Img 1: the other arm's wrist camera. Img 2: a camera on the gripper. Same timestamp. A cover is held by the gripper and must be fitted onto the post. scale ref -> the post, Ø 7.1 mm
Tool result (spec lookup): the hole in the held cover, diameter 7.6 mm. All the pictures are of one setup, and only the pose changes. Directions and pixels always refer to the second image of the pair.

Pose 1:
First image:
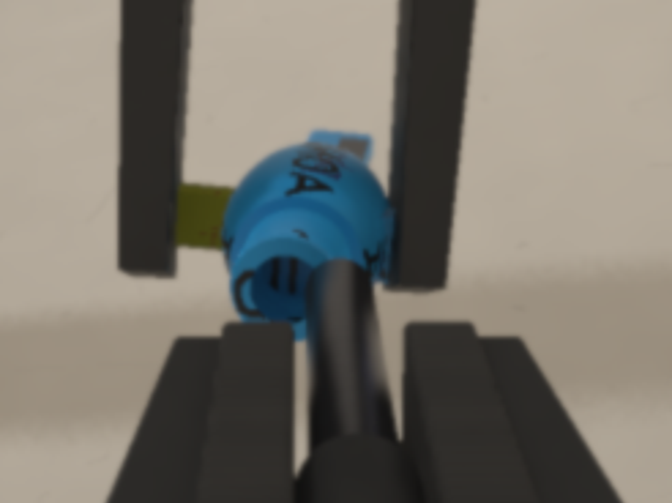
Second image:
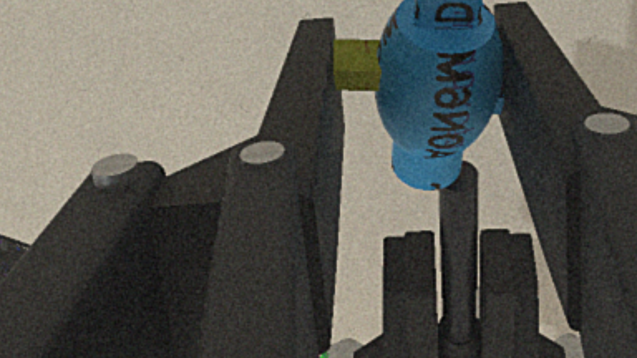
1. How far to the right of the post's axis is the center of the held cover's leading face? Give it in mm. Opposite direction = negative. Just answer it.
-5.5
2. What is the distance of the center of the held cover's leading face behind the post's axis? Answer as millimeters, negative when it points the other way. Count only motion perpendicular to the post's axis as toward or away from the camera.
0.6
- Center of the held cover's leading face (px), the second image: (425, 163)
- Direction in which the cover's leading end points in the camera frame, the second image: [-0.07, 0.77, 0.63]

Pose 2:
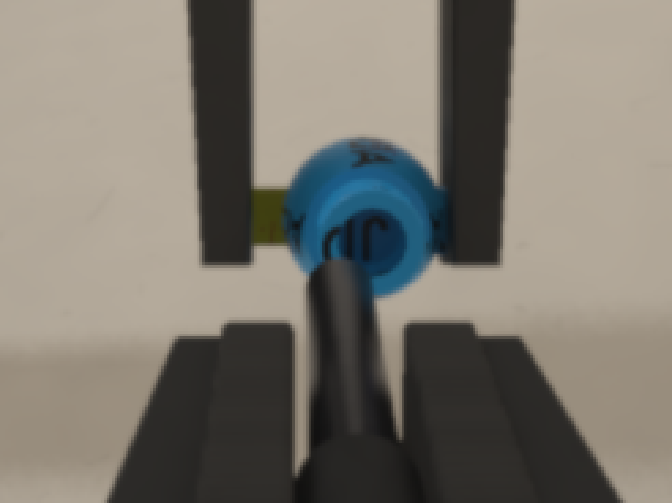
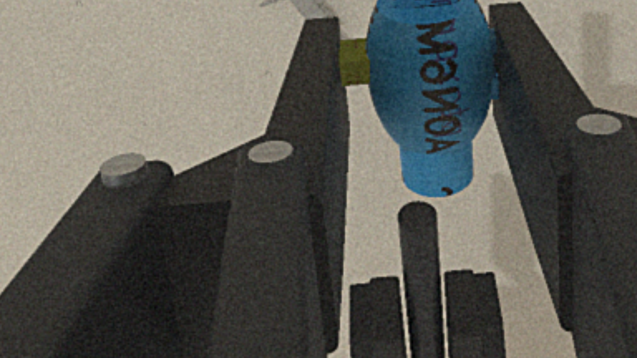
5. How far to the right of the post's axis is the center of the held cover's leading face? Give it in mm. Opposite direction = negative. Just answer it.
4.0
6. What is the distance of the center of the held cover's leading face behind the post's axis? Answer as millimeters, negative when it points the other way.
-1.8
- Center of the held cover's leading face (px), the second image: (437, 174)
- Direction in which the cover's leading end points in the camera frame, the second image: [0.07, 0.89, 0.45]

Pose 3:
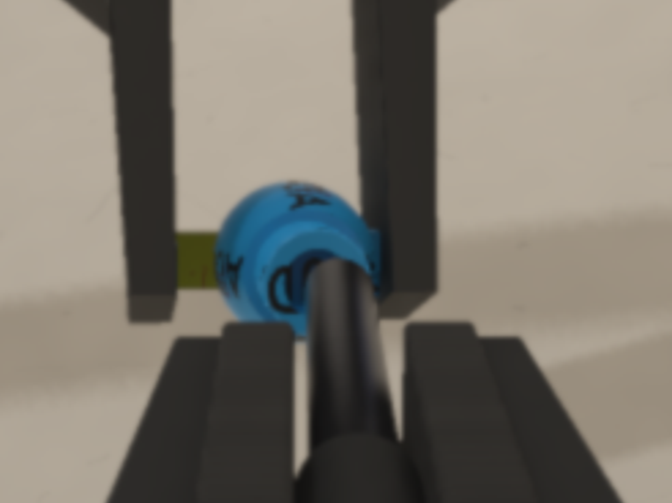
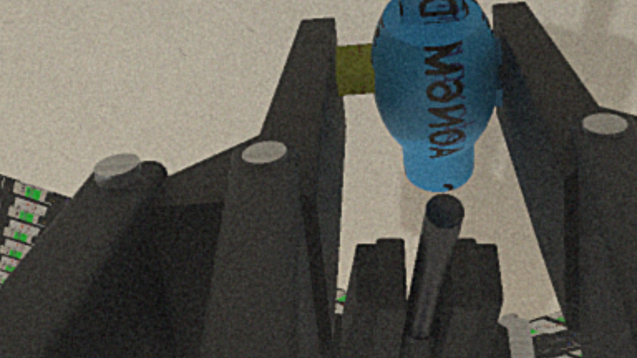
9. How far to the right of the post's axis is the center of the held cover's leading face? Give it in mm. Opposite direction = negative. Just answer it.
-2.6
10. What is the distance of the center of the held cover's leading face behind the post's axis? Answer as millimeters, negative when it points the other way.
1.8
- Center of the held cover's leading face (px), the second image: (439, 165)
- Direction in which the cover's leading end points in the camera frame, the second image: [0.05, 0.80, 0.60]

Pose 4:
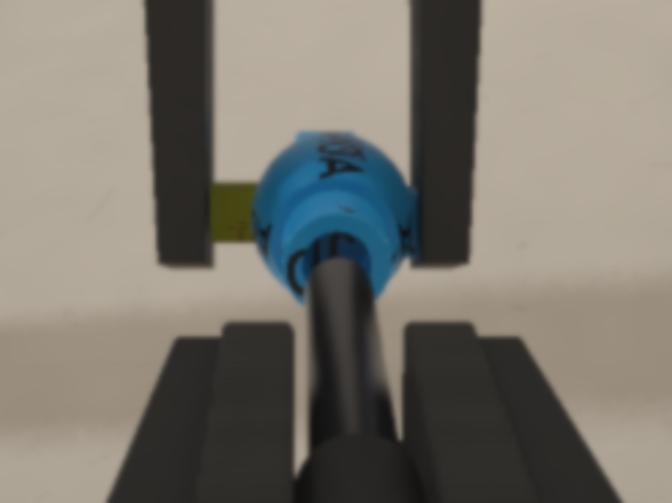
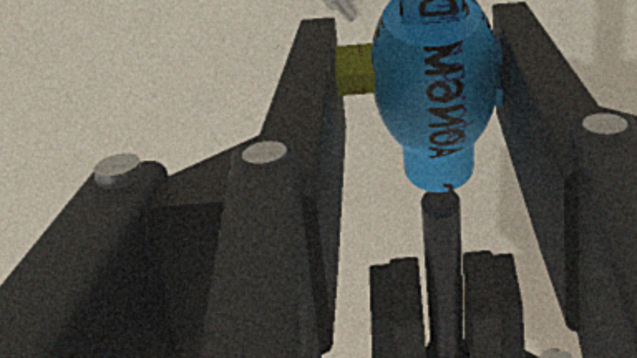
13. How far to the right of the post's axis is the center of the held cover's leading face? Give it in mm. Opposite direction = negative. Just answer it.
0.0
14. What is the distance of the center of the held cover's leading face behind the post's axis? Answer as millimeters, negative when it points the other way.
0.0
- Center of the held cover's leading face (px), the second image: (439, 165)
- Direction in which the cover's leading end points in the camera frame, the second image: [0.05, 0.80, 0.60]

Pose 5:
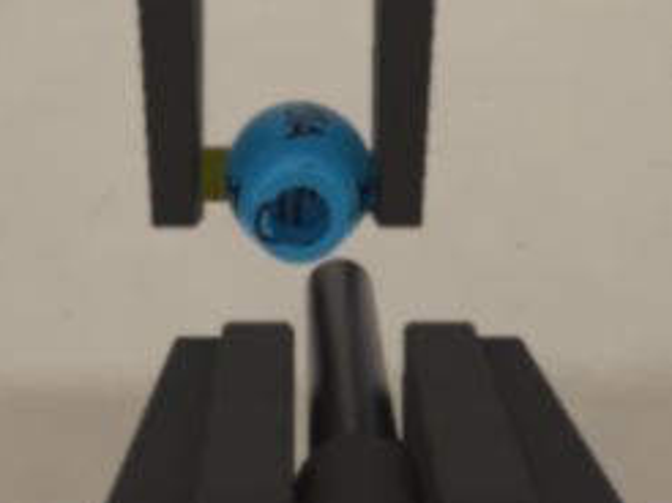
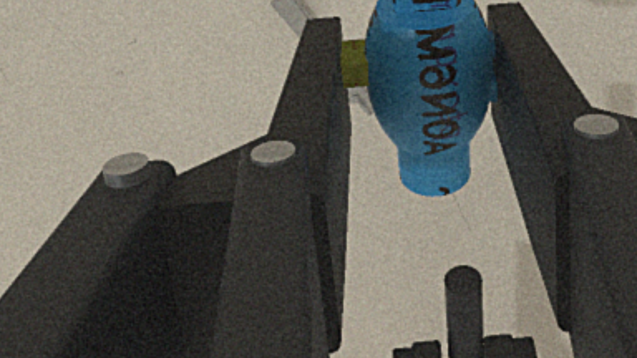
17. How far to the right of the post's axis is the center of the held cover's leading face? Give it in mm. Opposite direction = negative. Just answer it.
-4.0
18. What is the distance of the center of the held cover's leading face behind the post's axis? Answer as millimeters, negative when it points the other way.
-1.2
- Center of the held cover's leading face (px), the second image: (435, 173)
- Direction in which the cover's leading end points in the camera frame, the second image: [0.06, 0.87, 0.49]

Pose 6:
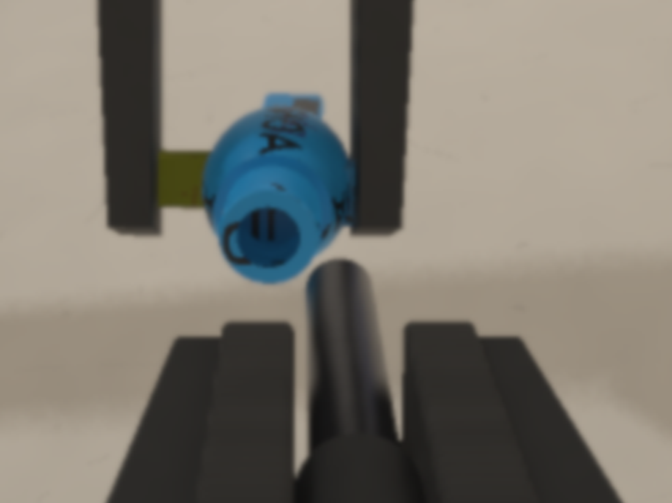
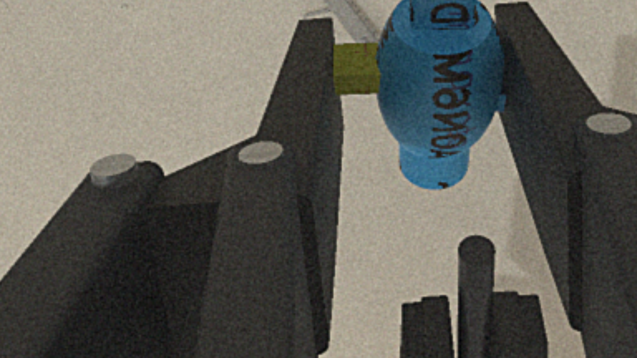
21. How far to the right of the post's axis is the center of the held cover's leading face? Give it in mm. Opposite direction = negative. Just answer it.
-7.8
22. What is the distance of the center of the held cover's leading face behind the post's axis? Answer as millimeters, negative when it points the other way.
0.0
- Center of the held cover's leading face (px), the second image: (433, 162)
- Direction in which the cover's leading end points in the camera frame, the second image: [-0.02, 0.76, 0.64]
